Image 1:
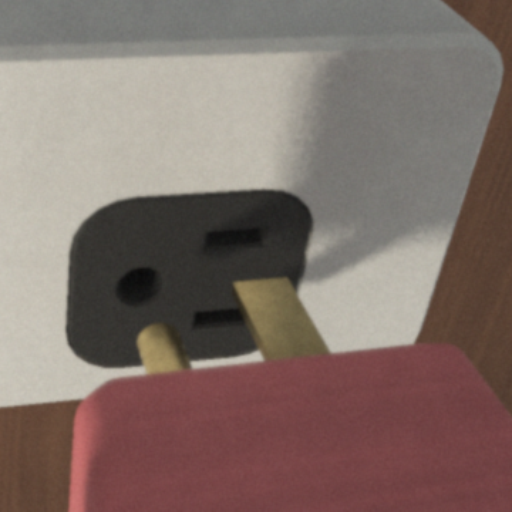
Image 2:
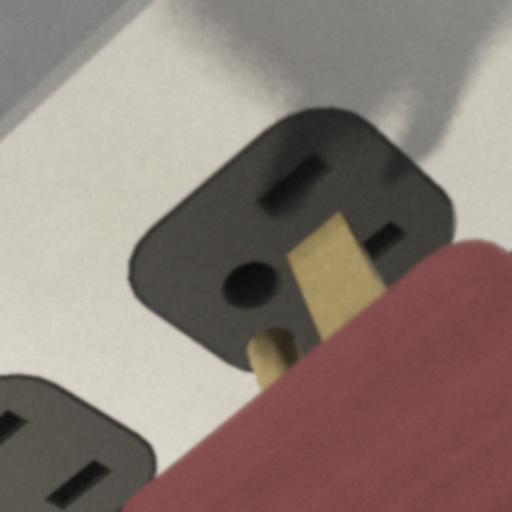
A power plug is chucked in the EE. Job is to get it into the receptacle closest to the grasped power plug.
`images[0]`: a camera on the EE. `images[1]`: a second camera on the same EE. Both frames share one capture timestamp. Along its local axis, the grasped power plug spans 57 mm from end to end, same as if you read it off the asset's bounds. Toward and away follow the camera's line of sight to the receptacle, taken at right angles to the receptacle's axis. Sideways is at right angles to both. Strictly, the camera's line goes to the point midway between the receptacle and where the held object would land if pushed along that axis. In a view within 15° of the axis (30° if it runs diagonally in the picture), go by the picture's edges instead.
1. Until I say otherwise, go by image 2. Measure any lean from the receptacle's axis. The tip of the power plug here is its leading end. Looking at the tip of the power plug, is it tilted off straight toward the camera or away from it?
Away

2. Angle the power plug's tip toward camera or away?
toward
